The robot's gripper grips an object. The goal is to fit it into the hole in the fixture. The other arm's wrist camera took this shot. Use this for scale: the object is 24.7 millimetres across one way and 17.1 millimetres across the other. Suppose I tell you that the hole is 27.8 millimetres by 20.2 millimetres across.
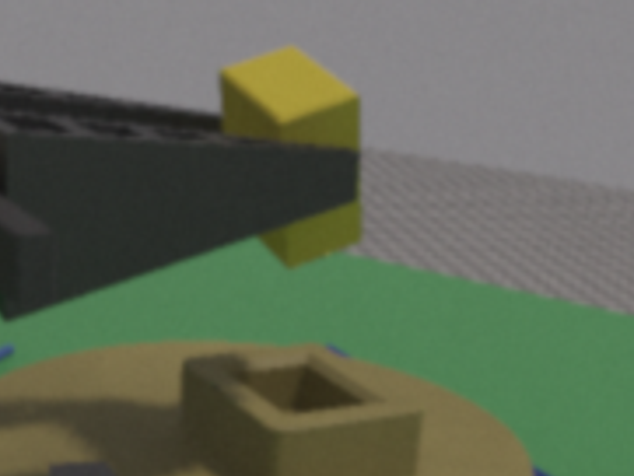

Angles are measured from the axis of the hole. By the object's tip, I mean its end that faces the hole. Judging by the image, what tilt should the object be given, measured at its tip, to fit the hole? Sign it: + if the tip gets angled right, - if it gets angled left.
-5.9°

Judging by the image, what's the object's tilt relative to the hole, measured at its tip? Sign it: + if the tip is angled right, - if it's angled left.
5.9°

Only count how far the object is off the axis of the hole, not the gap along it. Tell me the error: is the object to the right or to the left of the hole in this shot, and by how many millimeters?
To the left, 3 millimeters

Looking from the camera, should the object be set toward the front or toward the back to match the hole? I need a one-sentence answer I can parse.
It should be set toward the front.

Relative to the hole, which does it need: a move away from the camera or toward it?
toward

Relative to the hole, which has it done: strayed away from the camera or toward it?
away

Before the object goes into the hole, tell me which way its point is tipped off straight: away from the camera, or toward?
Away

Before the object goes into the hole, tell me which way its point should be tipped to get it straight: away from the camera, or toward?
Toward

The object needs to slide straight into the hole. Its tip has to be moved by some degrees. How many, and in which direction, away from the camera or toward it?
21.3 degrees, toward the camera.
